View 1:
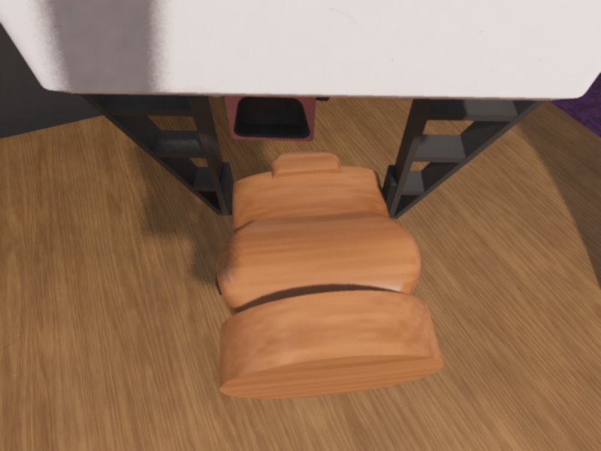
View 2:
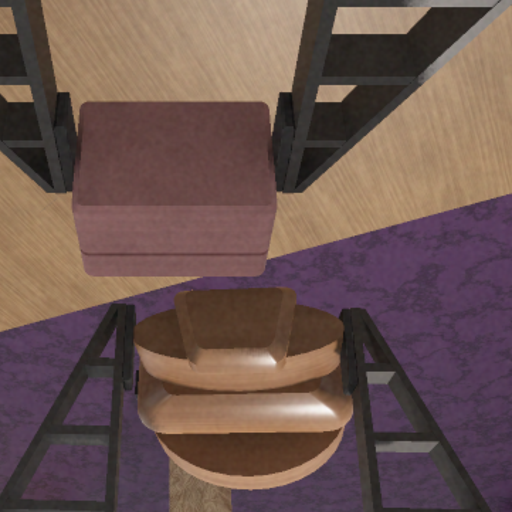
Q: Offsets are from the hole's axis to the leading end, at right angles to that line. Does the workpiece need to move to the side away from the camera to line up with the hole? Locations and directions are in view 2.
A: Yes

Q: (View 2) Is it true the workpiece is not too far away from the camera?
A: Yes

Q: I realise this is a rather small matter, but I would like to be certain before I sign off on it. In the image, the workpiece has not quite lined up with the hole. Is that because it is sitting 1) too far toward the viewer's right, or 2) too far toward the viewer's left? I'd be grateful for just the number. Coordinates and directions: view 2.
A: 1

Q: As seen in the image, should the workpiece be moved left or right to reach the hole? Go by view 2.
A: Left

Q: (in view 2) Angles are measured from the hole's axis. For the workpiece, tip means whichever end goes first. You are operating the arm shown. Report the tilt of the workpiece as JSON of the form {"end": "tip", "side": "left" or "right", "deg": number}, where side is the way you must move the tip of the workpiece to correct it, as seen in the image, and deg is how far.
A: {"end": "tip", "side": "right", "deg": 7.1}

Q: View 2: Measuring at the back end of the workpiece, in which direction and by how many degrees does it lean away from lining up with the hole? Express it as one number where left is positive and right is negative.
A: -7.1°

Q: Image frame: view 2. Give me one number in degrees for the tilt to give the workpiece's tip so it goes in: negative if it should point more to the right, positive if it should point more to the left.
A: -7.1°
